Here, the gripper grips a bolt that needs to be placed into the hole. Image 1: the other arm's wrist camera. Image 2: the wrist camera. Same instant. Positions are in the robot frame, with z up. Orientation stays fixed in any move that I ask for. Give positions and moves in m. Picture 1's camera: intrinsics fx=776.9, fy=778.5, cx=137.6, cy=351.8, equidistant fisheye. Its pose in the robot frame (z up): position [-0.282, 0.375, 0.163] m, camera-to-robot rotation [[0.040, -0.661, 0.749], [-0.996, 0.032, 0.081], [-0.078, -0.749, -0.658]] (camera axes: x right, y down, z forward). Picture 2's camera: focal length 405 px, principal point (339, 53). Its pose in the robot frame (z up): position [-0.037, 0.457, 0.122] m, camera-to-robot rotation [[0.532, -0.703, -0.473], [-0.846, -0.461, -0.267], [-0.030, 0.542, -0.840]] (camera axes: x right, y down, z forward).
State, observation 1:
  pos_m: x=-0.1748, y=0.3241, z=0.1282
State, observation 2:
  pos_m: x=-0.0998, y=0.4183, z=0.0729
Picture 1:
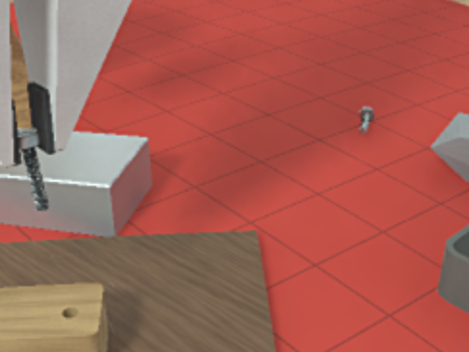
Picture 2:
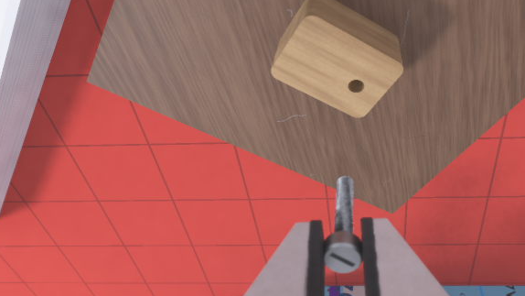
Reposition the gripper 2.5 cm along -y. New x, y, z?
x=-0.0998, y=0.3933, z=0.0729
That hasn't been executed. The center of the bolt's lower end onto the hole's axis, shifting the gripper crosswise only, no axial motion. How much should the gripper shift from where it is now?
x=0.0015, y=-0.0024, z=0.0000
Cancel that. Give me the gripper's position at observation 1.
x=-0.1748, y=0.3241, z=0.1282
